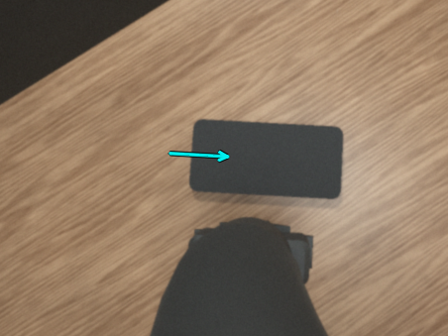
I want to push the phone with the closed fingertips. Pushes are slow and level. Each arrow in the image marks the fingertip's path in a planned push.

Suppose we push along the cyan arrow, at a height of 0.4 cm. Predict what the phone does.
It slides along with almost no turn.

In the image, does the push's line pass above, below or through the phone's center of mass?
Through it

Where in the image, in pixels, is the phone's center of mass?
(266, 158)

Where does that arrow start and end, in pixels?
From (170, 153) to (227, 156)
